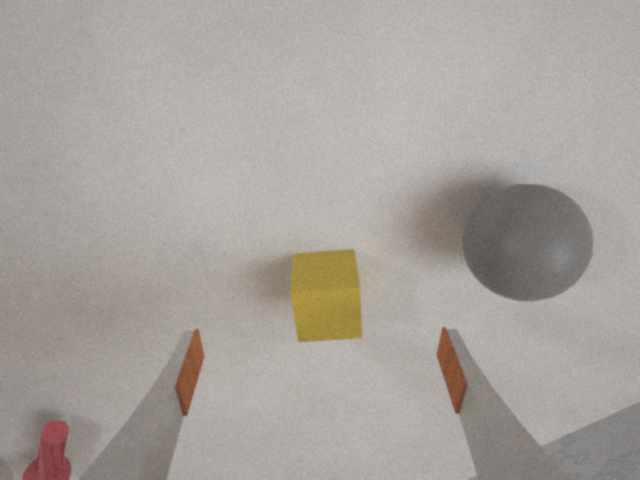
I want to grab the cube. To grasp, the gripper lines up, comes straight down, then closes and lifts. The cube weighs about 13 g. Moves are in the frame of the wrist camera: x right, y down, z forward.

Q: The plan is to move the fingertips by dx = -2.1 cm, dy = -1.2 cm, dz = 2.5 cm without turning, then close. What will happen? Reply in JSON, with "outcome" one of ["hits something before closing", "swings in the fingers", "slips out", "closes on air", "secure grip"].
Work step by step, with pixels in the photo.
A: Open fingertips: (166, 295) and (365, 294)
Their height above the table: 1.3 cm
Way in: clear.
The fingers overlap it by 1.1 cm from their tips.
Width at the pads: 2.4 cm
Once gripped, the pads press on it head-on.
Weight: about 13 g
Center of mass: (326, 294), 0.1 cm horizontally from the middle of where it's gripped
The pads can hold that.
Answer: {"outcome": "secure grip"}

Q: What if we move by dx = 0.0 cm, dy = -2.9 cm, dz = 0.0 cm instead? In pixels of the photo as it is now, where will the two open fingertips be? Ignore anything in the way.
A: (202, 253) and (438, 251)

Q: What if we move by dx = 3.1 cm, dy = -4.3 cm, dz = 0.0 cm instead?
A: (298, 211) and (534, 210)

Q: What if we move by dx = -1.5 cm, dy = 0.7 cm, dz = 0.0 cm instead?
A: (154, 364) and (391, 362)

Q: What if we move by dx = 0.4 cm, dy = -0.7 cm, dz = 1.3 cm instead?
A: (222, 315) and (438, 313)

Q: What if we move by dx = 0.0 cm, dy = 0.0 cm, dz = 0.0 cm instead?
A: (203, 342) and (439, 340)

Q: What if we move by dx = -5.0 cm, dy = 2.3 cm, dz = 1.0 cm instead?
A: (66, 401) and (287, 399)

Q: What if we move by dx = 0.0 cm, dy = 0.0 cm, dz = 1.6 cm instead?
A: (214, 331) and (426, 330)
